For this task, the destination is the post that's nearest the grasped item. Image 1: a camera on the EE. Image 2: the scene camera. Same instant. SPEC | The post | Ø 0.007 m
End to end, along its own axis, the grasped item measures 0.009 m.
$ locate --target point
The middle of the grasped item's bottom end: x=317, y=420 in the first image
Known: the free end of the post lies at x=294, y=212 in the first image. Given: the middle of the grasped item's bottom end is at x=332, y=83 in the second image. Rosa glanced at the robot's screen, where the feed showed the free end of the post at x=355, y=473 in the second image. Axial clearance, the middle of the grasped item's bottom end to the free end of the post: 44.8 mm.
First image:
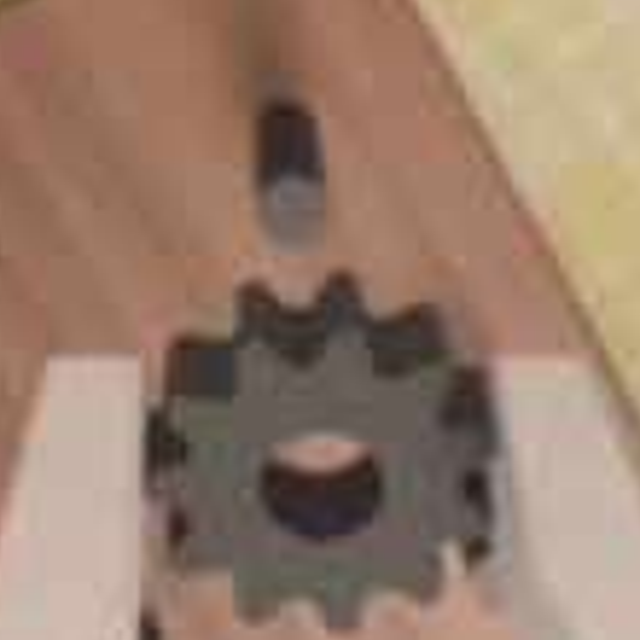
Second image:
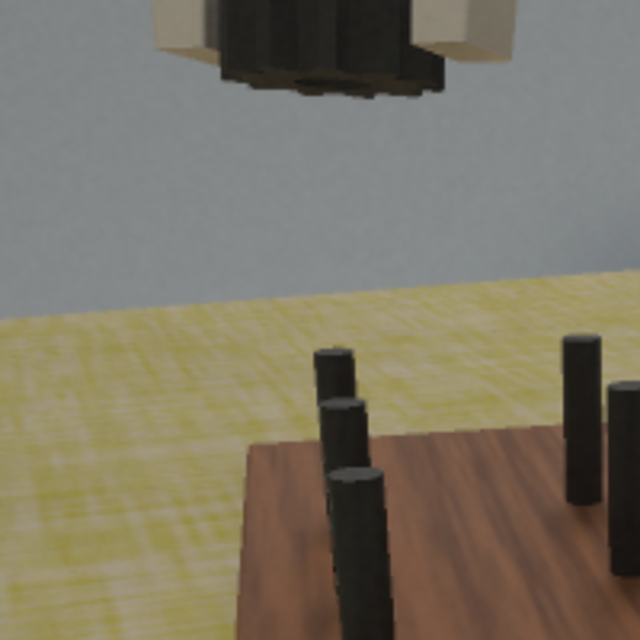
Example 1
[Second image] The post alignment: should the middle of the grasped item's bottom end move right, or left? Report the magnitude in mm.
0.9 mm left
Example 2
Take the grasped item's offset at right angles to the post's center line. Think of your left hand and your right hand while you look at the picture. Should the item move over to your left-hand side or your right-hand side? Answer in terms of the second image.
It should move over to the left-hand side.
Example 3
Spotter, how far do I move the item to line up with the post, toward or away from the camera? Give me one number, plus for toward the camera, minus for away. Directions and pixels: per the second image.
+2.1 mm
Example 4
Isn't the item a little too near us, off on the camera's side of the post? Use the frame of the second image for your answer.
No
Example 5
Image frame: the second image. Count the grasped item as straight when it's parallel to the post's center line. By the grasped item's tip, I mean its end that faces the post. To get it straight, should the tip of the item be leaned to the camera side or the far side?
Lean it 8.3° to the far side.
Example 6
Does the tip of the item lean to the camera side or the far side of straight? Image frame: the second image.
It leans to the camera side, by 8.3°.
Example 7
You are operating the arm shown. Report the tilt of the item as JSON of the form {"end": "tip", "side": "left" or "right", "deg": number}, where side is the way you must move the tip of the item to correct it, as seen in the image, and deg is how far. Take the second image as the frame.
{"end": "tip", "side": "right", "deg": 4.8}
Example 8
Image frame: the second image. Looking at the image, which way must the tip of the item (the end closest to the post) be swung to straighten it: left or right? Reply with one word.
right
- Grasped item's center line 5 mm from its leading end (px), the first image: x=319, y=457
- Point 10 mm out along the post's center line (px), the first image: x=298, y=245
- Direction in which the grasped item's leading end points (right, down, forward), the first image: [0.00, -0.39, 0.92]
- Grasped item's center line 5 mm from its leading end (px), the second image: x=332, y=36
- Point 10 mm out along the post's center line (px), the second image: x=349, y=393
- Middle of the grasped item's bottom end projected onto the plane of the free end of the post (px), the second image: x=362, y=469
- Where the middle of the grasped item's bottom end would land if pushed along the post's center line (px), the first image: x=295, y=235
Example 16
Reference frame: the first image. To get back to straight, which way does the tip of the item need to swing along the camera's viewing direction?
Away from the camera
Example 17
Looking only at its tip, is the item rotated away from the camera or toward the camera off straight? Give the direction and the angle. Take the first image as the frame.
Toward the camera, 9.5°
